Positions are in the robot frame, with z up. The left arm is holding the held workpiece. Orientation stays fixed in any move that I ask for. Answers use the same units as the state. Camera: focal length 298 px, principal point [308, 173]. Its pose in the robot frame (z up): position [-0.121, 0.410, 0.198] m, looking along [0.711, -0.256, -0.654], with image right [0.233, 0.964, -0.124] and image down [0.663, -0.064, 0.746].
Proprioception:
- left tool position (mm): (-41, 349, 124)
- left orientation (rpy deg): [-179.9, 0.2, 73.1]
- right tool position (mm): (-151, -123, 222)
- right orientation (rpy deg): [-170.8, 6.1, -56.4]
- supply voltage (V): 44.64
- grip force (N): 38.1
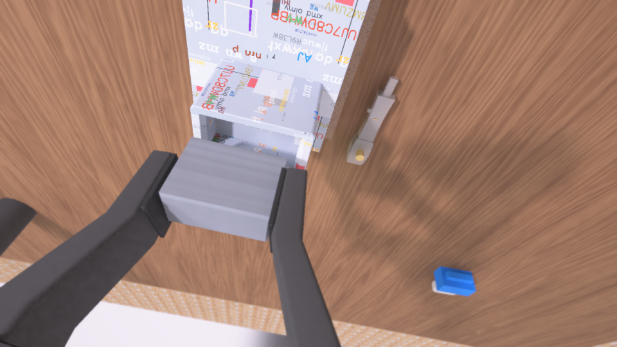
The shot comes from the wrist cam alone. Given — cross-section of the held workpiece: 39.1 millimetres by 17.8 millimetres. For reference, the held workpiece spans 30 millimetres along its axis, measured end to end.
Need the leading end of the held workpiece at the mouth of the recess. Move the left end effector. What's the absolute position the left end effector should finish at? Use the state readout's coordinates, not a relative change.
(-42, 352, 116)
